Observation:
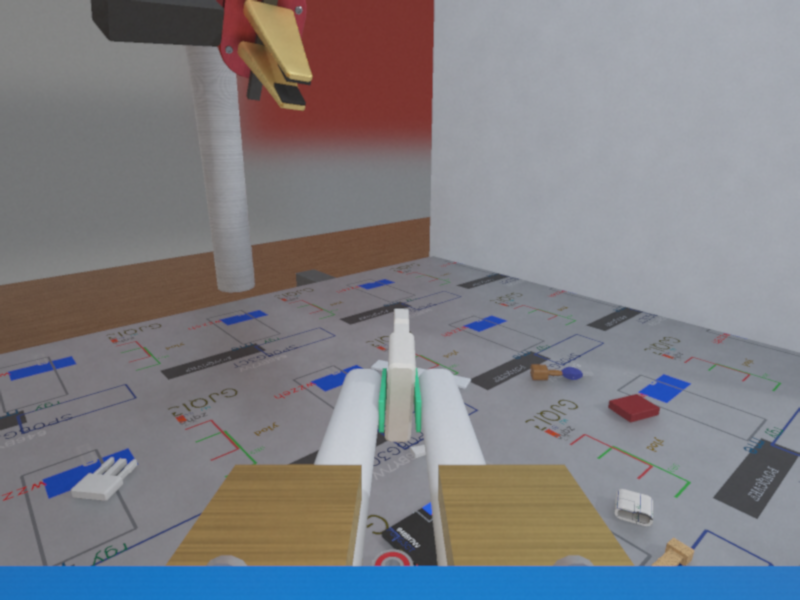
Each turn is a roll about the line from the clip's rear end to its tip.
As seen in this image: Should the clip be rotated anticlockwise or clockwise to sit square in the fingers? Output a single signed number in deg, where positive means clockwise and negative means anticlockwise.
-2.9
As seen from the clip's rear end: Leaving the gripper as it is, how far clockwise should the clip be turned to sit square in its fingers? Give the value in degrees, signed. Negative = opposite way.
-2.9
